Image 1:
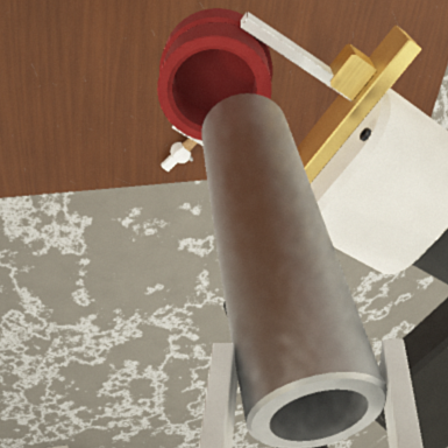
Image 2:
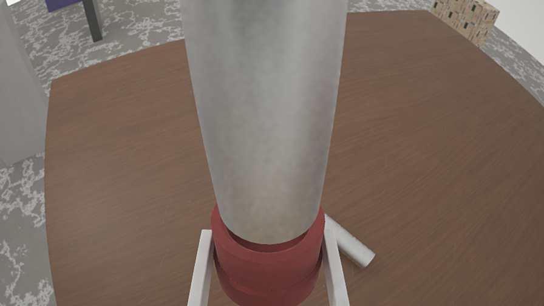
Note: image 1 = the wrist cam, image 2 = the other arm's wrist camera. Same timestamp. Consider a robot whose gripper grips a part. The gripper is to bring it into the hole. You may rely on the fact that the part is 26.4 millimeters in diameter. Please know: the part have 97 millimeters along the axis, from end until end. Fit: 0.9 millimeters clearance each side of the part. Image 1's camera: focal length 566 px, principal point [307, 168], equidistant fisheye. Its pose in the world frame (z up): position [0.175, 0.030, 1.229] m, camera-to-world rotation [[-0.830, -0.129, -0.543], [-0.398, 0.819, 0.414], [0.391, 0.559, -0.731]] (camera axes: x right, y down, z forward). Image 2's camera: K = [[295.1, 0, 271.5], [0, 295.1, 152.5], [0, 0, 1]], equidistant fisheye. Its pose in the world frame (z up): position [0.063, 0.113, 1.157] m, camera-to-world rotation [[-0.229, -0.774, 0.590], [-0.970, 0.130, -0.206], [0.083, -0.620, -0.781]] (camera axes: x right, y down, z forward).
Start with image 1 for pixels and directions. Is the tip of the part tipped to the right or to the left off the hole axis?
left
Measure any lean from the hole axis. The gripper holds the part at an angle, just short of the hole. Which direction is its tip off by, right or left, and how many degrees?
Left, 6 degrees
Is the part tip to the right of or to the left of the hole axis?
right
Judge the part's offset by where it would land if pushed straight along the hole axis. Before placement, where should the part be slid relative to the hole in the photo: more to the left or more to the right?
It should be slid more to the left.
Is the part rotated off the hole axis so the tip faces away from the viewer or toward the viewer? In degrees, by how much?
toward, 5 degrees
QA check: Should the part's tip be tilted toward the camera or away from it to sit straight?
The tip should be tilted 5° away from the camera.
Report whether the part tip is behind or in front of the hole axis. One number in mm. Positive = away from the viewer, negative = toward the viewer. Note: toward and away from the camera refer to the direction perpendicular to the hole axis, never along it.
6.0
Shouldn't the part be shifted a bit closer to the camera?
Yes
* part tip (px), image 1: [244, 131]
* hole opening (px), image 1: [214, 91]
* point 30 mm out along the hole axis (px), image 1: [211, 131]
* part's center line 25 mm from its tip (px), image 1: [256, 180]
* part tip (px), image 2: [268, 200]
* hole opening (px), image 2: [267, 215]
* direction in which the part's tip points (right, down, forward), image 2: [0.01, 0.74, 0.68]
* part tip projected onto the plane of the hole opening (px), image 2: [268, 242]
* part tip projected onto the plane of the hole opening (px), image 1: [243, 108]
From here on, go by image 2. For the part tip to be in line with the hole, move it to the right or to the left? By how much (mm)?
left, 0.3 mm
